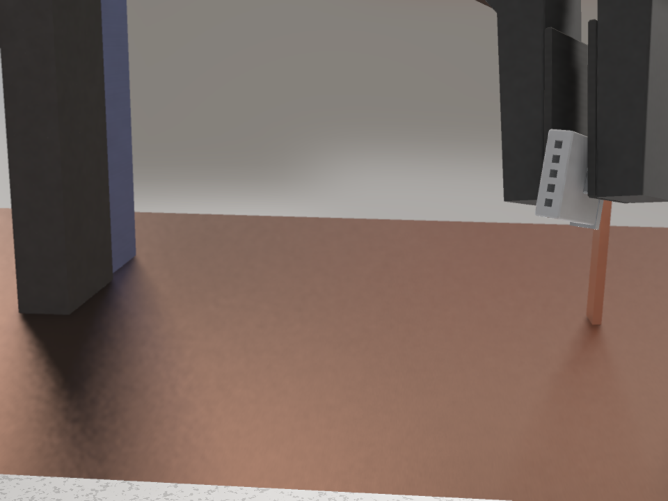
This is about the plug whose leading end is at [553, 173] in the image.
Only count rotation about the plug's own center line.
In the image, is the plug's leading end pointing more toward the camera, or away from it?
toward
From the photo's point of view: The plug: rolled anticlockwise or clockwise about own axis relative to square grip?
clockwise
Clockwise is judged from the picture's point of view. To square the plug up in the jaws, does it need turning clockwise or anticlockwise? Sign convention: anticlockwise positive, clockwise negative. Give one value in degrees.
9
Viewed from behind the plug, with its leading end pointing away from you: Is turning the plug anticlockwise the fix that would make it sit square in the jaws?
no
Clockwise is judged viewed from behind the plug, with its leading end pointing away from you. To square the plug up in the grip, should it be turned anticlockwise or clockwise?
clockwise
